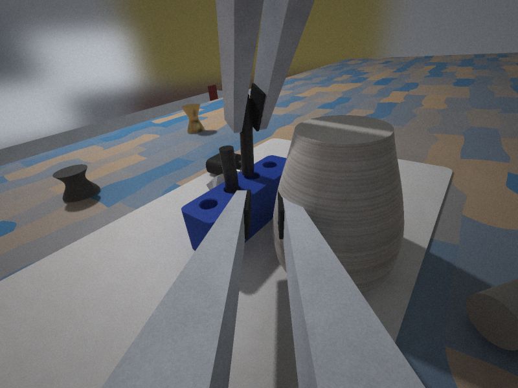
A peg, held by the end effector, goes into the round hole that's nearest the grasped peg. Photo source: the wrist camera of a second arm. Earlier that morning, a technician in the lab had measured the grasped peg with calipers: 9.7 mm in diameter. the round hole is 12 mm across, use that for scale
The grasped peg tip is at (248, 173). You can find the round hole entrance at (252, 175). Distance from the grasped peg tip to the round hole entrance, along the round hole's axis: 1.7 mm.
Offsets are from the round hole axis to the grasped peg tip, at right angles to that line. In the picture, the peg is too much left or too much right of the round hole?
Too much left
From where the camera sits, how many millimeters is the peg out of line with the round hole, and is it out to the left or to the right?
3 mm, to the left
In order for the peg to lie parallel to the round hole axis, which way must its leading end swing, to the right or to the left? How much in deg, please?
4° right
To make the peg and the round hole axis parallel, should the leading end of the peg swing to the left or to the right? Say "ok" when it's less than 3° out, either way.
Right
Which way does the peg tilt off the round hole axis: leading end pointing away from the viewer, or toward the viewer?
Toward
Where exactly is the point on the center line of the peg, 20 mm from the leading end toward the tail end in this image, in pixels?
(246, 148)
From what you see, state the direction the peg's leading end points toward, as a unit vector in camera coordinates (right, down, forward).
[0.02, 0.91, 0.41]
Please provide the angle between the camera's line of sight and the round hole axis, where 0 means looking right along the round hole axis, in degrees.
63
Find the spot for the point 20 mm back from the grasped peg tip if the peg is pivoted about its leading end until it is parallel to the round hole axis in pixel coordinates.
(245, 149)
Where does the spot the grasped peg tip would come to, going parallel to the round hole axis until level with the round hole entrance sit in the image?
(248, 175)
